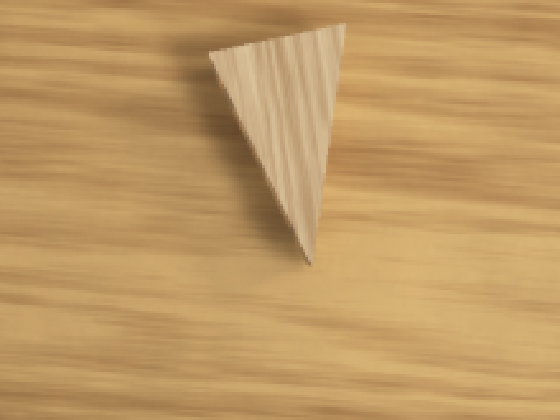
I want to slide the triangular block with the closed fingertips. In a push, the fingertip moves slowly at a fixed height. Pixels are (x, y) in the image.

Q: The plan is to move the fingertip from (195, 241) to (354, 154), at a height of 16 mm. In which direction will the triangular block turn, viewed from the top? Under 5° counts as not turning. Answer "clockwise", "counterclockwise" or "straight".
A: counterclockwise
